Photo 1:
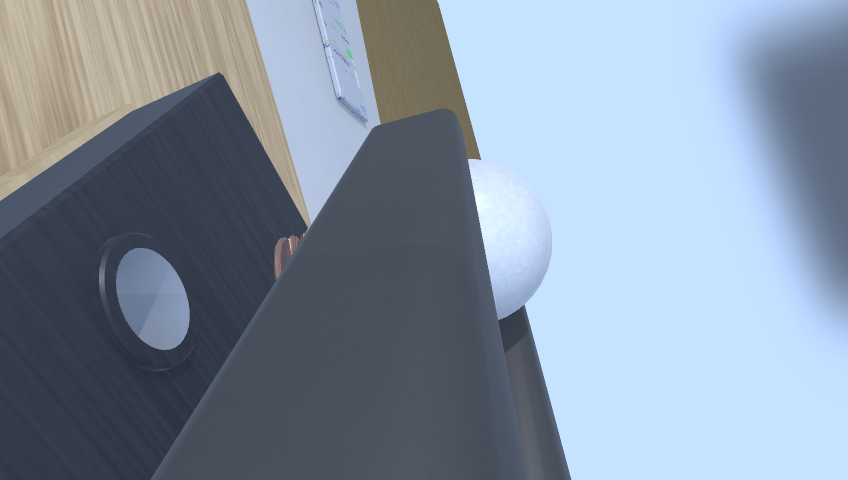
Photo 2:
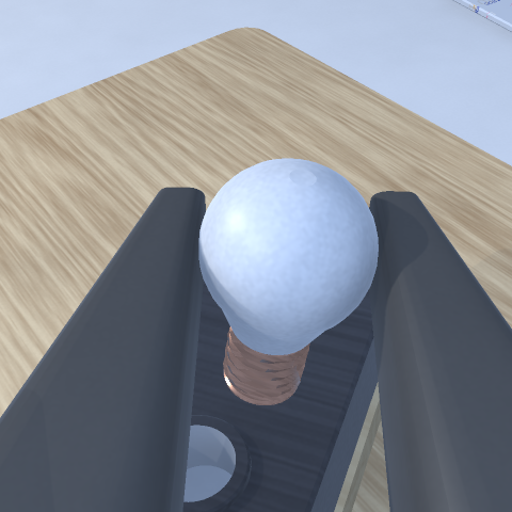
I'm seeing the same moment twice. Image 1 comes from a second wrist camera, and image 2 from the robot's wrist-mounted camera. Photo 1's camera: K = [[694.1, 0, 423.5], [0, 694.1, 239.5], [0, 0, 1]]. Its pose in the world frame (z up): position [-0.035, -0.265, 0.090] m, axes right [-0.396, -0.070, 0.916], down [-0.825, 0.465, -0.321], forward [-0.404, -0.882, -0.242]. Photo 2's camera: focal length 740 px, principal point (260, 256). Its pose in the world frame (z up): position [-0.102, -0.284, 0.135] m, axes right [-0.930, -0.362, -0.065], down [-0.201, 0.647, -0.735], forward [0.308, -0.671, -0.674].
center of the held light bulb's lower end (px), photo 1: (288, 278)
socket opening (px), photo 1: (155, 298)
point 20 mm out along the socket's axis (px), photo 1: (291, 248)
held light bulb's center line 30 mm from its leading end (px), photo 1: (497, 236)
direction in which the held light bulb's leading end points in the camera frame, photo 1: [-0.98, 0.20, 0.10]
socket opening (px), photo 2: (192, 461)
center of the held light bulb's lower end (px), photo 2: (261, 375)
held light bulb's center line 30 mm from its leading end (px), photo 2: (293, 224)
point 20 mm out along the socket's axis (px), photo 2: (174, 382)
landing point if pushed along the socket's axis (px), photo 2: (266, 421)
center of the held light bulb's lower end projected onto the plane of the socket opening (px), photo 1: (216, 303)
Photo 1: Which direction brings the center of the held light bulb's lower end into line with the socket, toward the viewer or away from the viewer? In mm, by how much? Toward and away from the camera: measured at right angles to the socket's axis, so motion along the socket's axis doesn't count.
toward, 13.0 mm
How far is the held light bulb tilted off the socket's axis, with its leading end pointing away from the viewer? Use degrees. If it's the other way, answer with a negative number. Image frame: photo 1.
-8
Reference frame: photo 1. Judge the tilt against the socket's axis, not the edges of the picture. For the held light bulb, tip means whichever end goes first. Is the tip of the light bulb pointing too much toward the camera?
Yes
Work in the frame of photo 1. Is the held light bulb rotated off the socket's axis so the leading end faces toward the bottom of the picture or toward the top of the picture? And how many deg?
up, 8°
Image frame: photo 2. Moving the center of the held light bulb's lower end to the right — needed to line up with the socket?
no
